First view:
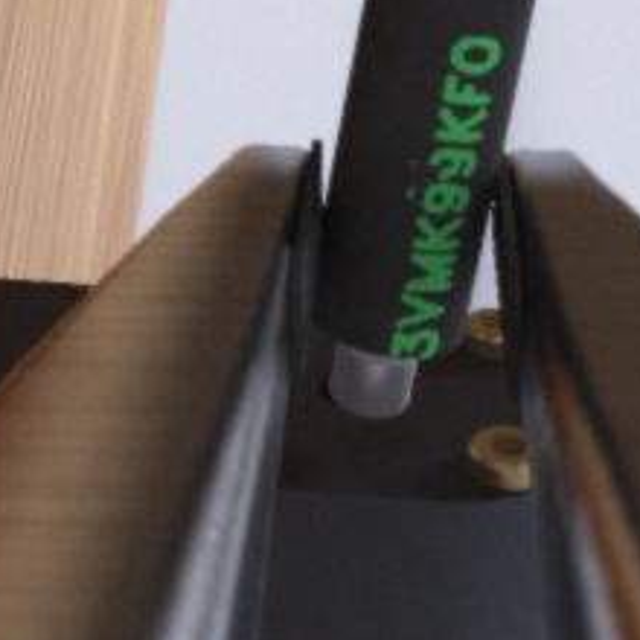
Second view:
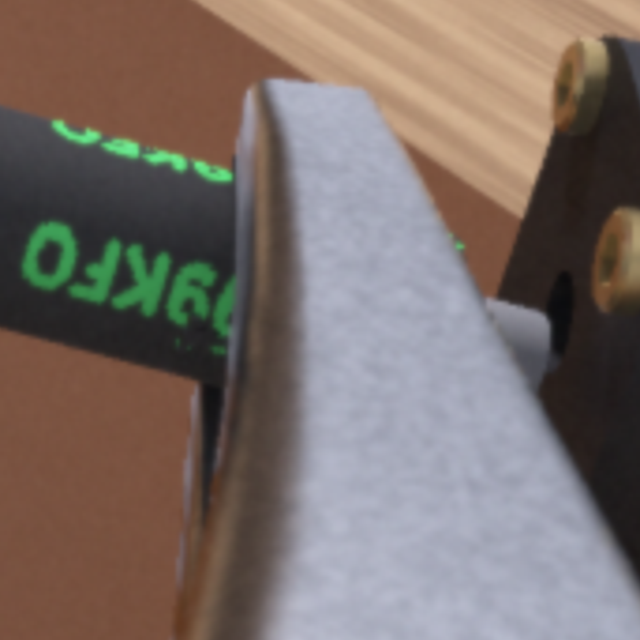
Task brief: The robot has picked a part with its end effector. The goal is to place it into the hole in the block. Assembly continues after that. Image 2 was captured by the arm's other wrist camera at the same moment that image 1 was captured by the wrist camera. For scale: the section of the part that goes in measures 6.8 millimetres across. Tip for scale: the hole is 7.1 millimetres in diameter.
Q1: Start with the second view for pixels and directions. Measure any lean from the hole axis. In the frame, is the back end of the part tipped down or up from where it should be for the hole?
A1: up
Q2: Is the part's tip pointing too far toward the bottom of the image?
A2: Yes
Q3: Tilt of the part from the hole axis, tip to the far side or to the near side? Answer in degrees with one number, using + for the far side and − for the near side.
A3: 3.2
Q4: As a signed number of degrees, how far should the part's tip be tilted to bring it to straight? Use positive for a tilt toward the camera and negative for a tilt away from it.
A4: +3.2°
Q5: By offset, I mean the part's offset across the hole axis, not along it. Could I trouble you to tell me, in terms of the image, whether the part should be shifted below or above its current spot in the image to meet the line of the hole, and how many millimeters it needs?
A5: Above, 3.0 mm
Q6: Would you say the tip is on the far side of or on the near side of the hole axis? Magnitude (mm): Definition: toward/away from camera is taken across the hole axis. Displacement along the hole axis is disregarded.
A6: near side, 5.8 mm
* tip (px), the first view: (367, 396)
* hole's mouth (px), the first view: (357, 387)
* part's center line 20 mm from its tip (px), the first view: (413, 176)
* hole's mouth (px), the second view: (557, 321)
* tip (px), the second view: (530, 363)
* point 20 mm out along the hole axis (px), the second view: (273, 276)
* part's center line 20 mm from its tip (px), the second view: (243, 284)
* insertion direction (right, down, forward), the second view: [0.98, 0.15, 0.12]
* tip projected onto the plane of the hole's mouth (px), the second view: (573, 370)
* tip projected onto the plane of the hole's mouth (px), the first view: (365, 428)
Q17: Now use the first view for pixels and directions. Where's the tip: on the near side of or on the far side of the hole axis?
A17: near side
